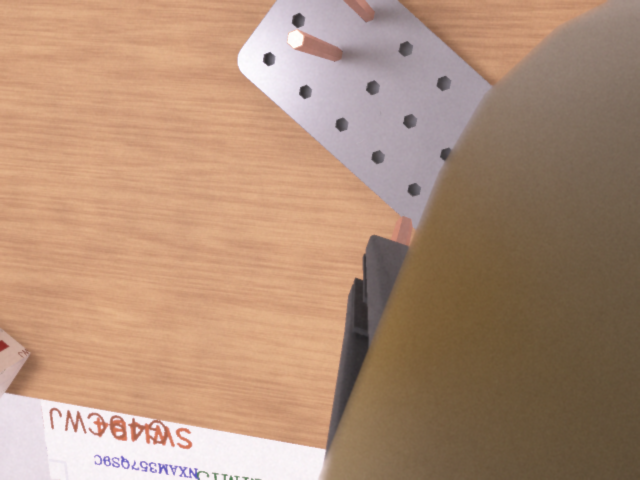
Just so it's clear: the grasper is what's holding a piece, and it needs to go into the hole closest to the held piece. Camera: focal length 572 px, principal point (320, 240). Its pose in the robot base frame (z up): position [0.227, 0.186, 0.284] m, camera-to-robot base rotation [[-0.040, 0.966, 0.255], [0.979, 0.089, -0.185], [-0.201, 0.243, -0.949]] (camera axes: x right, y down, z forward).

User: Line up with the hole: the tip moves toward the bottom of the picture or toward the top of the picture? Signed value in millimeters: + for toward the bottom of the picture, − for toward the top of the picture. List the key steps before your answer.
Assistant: Tip at (404, 223), hole at (414, 189)
Gap along the axis ≈ 54.7 mm
Pushed straight in, it lands at (411, 199)
Its miss has a component of 9.3 px toward the bottom of the picture
Scale that way ≈ 2.08 px/mm
Offset = 9.3 / 2.08 = 4.5 mm
Answer: -4.5

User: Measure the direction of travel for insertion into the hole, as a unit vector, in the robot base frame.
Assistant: [0.00, 0.00, -1.00]

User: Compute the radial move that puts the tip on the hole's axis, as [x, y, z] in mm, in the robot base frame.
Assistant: [-4.5, 0.8, 0.0]

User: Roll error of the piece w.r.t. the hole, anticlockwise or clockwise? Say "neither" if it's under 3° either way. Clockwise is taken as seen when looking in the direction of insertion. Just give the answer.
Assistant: anticlockwise

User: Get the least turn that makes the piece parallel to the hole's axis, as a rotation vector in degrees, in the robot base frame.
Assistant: [0, -2, 0]

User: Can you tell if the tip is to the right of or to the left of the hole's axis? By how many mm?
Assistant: left, 1.0 mm

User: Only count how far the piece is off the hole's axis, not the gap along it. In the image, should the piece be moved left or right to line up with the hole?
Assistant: Right

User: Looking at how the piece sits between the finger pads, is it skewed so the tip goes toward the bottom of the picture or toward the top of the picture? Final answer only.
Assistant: up

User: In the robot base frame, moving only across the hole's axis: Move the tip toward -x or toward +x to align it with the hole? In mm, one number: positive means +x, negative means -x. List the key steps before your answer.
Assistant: Move to the right ≈ 1.0 mm, along [-0.04, 1.00, 0.00]
Move toward the bottom of the picture ≈ -4.5 mm, along [1.00, 0.04, 0.00]
x: 1.0 × -0.04 + -4.5 × 1.0 = -4.5 mm
Answer: -4.5
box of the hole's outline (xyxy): [407, 183, 421, 196]
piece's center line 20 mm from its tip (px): (401, 237)
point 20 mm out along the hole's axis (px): (412, 197)
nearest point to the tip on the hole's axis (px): (407, 212)
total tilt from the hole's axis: 2°
